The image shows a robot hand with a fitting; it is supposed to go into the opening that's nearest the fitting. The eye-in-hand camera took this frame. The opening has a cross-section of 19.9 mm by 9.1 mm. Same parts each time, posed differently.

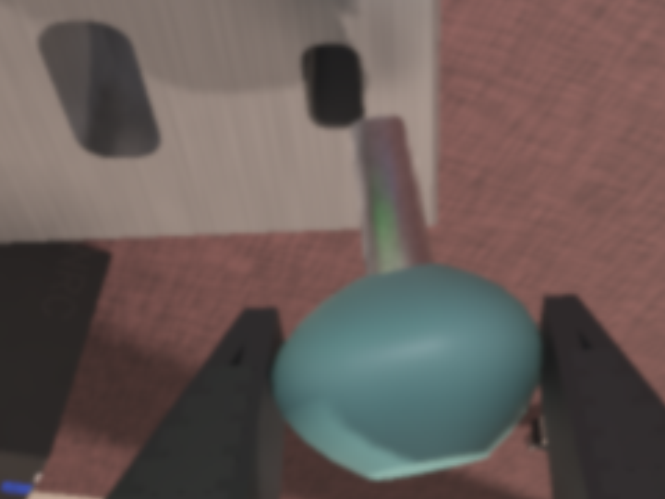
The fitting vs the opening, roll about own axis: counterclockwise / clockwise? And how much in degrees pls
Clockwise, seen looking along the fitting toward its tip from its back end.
9° counterclockwise
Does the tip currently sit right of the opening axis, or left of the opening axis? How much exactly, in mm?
8.7 mm right
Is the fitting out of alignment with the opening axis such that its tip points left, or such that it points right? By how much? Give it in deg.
9° left
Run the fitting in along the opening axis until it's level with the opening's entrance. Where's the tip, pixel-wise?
(383, 87)

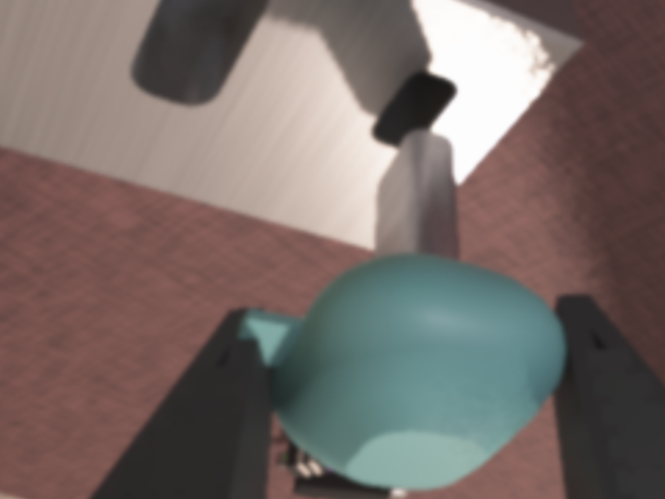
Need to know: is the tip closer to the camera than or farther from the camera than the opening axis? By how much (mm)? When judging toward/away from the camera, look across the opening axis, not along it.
2.8 mm farther
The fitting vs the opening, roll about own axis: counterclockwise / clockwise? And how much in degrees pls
6° counterclockwise
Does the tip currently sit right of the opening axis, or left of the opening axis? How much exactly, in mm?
0.0 mm
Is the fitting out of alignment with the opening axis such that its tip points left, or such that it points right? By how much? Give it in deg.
1° right
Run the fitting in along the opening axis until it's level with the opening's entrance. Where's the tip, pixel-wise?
(414, 122)

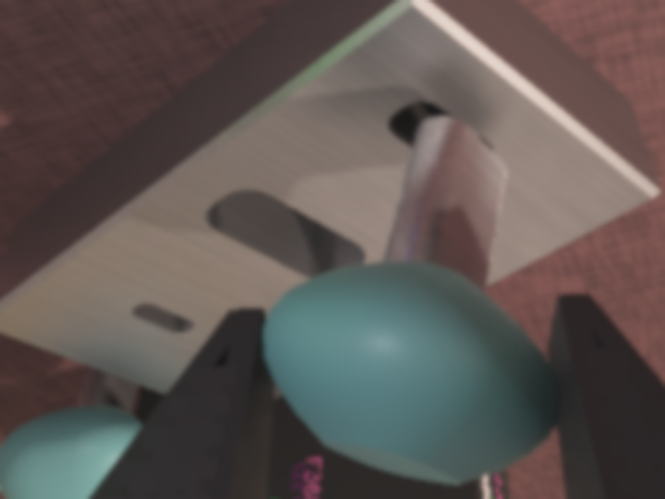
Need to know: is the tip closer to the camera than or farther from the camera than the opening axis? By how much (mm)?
3.8 mm closer
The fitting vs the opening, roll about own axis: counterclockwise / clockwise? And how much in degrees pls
11° clockwise
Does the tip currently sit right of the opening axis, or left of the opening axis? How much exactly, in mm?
3.8 mm right
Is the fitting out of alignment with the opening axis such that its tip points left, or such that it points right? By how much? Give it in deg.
17° right
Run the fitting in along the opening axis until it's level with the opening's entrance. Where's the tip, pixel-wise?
(462, 122)

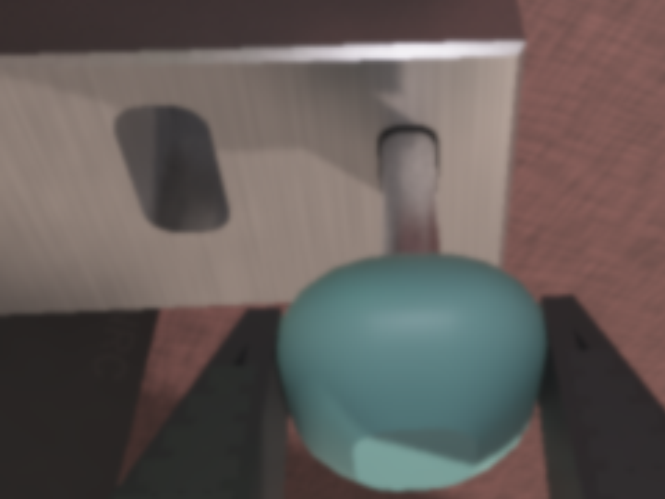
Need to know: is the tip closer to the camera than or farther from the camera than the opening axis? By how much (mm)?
0.0 mm
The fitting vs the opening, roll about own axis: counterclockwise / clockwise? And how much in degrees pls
0°
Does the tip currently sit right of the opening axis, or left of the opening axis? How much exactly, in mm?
0.0 mm
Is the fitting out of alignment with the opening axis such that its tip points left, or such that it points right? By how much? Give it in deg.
0°
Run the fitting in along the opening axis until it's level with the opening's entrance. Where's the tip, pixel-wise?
(408, 166)

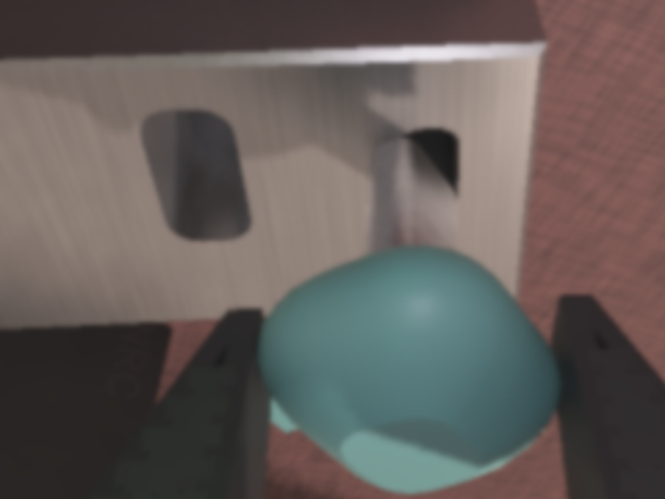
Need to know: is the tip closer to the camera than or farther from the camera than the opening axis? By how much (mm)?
0.1 mm farther
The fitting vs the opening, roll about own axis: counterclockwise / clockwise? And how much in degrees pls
28° counterclockwise
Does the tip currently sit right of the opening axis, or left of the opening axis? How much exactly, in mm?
2.7 mm left
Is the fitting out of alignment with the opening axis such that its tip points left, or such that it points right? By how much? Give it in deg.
2° right
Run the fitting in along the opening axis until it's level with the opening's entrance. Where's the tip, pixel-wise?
(414, 172)

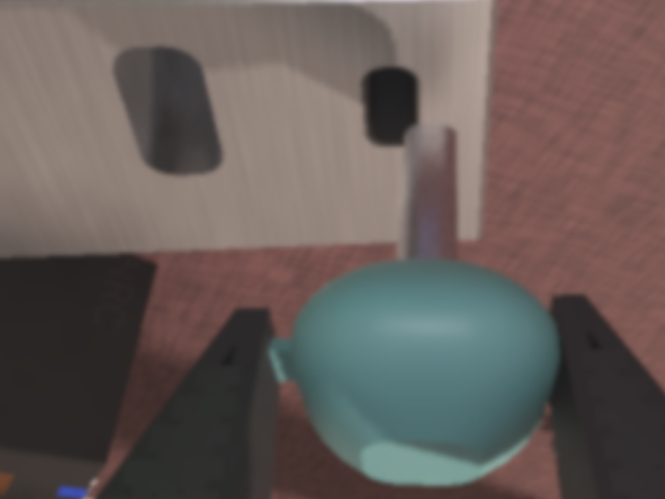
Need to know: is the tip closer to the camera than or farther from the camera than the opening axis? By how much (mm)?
1.2 mm closer
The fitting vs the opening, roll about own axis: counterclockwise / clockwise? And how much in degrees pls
0°
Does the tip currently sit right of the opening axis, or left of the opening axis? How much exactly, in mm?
6.9 mm right
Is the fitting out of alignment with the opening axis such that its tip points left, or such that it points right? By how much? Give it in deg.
4° right
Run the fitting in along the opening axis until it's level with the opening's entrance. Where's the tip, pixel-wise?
(428, 103)

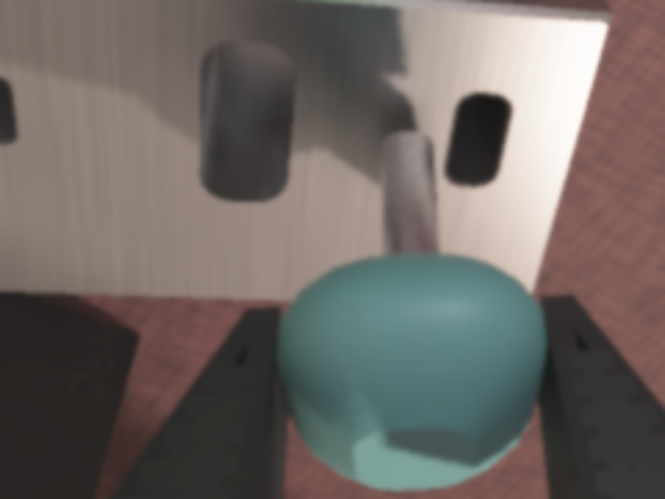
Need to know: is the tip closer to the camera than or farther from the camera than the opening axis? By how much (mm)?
1.2 mm farther
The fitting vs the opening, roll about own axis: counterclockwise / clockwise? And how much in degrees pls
8° counterclockwise
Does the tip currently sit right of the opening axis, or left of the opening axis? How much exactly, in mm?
12.6 mm left
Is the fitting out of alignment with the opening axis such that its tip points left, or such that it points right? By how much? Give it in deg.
3° right
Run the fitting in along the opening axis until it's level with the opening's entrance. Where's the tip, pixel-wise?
(407, 156)

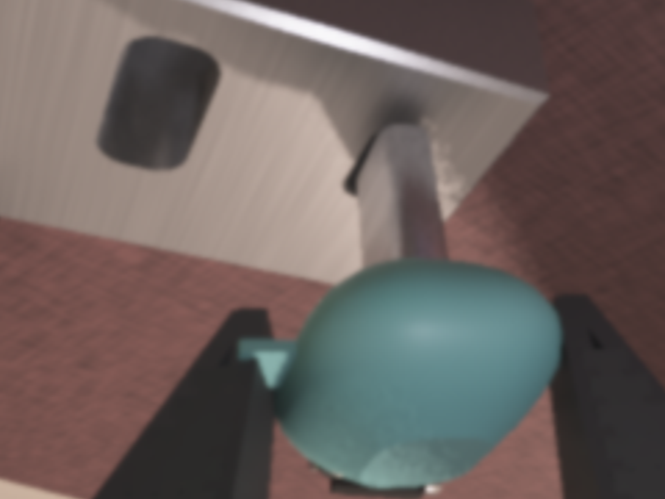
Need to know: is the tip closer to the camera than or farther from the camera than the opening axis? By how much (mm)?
6.0 mm closer
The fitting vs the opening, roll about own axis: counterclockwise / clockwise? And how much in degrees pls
6° counterclockwise
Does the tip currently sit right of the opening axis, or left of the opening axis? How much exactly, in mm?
1.5 mm right
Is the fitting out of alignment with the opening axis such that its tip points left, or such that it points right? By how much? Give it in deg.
6° left
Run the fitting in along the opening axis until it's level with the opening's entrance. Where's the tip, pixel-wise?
(392, 146)
